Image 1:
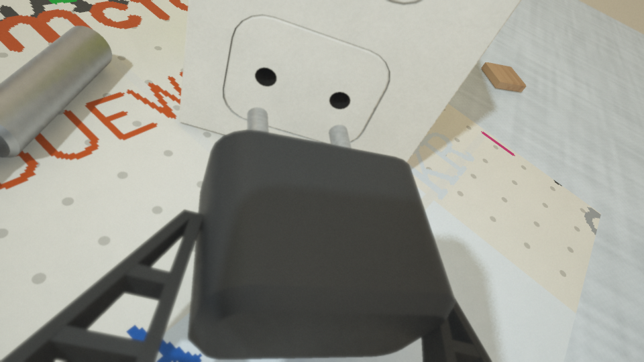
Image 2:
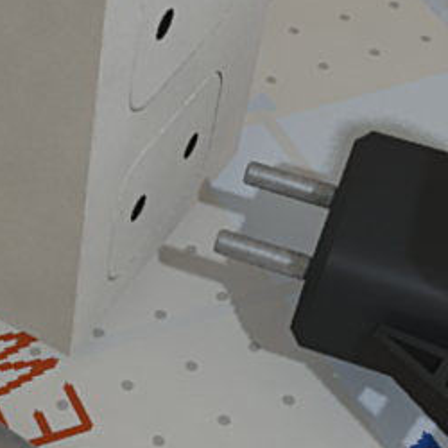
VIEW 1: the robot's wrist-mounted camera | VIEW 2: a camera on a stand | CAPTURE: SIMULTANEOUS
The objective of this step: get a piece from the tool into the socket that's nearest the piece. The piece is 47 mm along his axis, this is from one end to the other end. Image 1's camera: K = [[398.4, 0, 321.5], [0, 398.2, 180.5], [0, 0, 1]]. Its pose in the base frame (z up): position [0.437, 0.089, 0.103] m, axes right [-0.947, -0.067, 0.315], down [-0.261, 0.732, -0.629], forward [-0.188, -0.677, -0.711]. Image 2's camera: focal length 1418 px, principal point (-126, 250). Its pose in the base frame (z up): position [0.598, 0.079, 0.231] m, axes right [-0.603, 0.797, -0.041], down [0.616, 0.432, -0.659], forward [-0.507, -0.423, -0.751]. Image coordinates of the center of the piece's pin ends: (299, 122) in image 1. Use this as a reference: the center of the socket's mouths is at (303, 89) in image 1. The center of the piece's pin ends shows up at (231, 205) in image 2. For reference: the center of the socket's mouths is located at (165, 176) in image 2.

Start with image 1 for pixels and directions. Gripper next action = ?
Swing the piece's rear end 11.4° left and 2.7° toward the camera, pivoting on its tip. Roll it 3.3° counterclockwise, as seen from its rear end. Then guide it straight in.
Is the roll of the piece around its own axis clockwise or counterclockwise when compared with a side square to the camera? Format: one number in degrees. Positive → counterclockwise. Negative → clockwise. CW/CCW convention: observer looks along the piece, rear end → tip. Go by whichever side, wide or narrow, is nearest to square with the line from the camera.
-24.4
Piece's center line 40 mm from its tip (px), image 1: (320, 293)
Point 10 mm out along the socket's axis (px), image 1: (299, 114)
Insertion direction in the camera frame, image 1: [0.07, -0.73, 0.68]
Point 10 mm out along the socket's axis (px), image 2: (215, 199)
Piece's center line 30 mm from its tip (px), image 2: (404, 257)
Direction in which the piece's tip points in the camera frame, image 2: [-0.90, -0.31, 0.30]
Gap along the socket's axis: 13.1 mm
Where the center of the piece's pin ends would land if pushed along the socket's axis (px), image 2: (166, 174)
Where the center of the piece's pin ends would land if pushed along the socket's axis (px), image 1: (304, 88)
